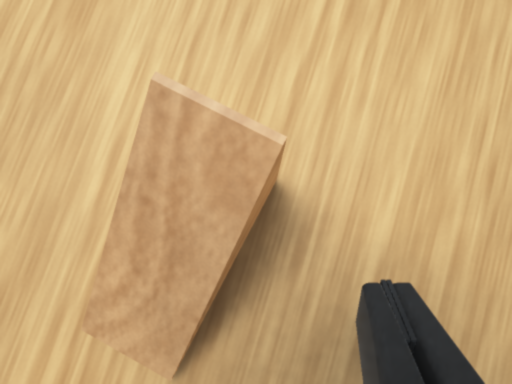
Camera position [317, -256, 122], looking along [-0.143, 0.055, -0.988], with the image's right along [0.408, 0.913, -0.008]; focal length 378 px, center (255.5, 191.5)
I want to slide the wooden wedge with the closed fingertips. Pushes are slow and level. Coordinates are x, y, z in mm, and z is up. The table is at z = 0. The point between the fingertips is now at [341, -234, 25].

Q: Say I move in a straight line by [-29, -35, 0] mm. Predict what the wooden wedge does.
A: It slides, and turns clockwise by about 15° (seen from above).

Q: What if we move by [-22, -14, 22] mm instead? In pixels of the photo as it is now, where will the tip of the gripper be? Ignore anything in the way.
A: [301, 240]

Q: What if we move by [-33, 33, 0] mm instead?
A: [435, 128]

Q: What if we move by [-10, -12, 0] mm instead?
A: [318, 282]
